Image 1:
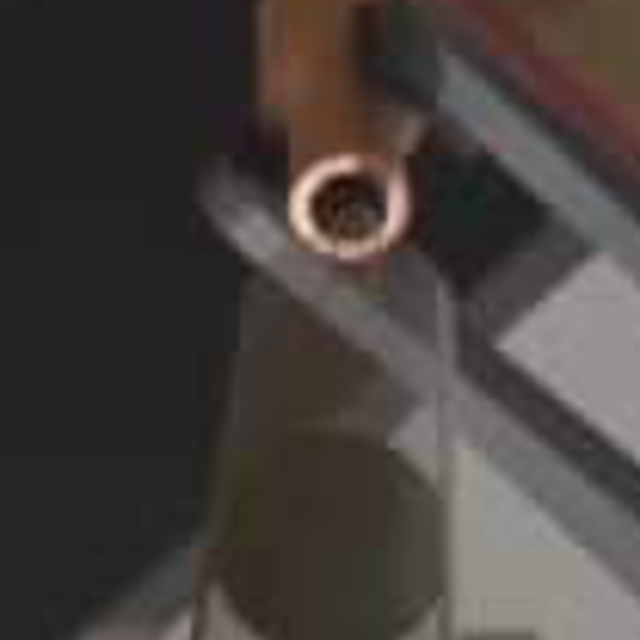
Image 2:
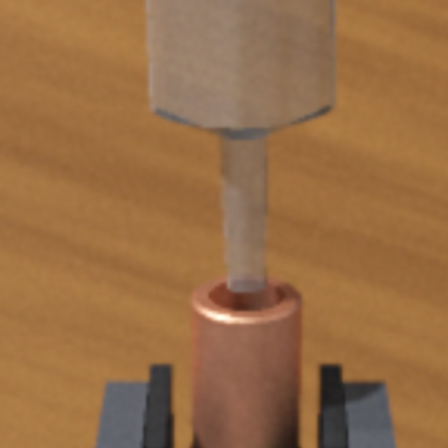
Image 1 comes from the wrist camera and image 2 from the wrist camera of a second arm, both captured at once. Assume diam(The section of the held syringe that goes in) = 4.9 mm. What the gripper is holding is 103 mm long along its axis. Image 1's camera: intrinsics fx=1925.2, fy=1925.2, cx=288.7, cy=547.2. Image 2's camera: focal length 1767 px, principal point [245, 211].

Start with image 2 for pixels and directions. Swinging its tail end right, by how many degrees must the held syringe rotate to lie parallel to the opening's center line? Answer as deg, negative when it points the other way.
+1.3
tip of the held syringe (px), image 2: [246, 285]
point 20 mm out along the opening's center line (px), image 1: [354, 317]
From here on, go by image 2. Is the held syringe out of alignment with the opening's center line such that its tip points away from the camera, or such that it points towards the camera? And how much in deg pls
towards, 3.9 degrees
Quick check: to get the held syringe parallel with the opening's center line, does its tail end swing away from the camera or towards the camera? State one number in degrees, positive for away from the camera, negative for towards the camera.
-3.9
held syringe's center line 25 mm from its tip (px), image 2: [241, 45]
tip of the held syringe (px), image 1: [356, 222]
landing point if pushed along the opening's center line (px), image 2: [246, 299]
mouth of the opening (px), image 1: [348, 208]
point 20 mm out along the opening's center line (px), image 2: [247, 110]
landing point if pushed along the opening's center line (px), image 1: [355, 214]
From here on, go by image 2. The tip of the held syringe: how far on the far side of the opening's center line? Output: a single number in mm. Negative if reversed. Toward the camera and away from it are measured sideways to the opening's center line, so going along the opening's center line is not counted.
-1.0
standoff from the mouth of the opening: 1.5 mm
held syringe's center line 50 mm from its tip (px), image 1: [332, 527]
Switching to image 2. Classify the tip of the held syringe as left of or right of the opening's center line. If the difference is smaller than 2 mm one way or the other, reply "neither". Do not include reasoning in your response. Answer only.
neither
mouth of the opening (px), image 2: [246, 295]
